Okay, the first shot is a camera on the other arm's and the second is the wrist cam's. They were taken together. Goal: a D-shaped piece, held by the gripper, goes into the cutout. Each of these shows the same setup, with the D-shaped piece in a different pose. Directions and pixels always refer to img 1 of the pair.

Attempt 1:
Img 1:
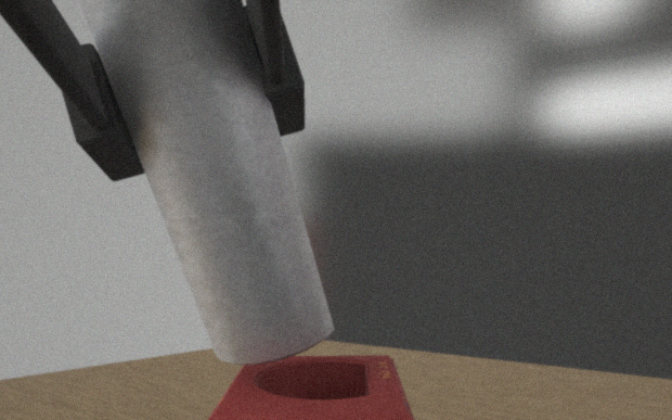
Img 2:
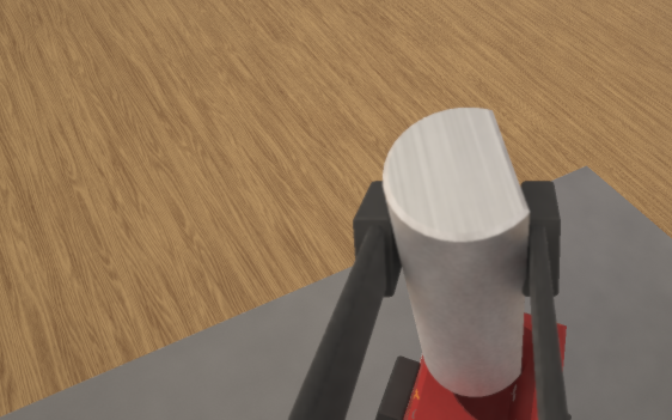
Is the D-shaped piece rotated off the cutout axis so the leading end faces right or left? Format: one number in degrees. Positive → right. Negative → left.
15
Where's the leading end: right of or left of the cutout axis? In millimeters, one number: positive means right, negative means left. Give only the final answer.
-12
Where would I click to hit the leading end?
(279, 333)
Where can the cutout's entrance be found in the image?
(326, 376)

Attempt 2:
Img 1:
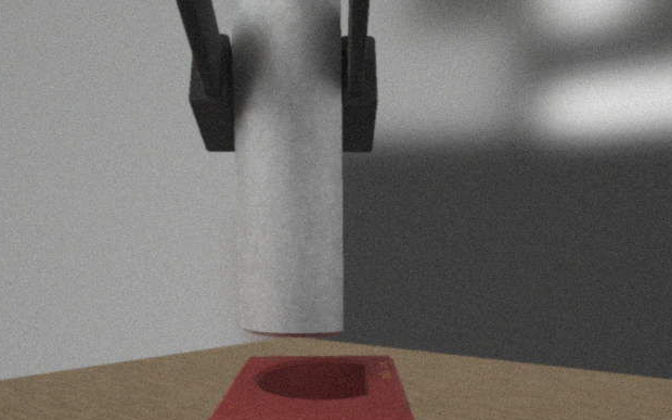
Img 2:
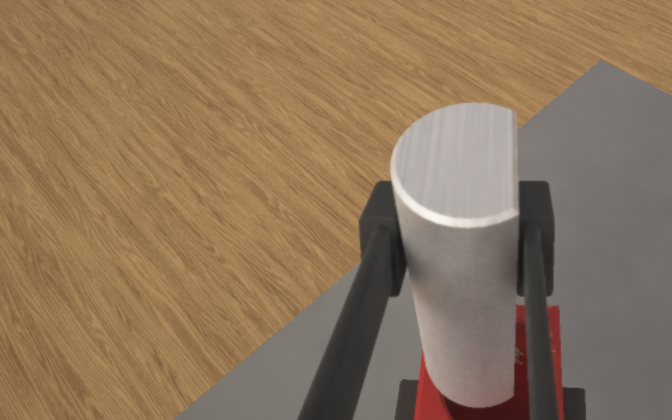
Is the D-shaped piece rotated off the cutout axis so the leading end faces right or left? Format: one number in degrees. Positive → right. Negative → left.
0
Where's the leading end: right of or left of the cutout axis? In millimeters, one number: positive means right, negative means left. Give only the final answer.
-5
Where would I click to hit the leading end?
(305, 327)
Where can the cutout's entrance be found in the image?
(326, 376)
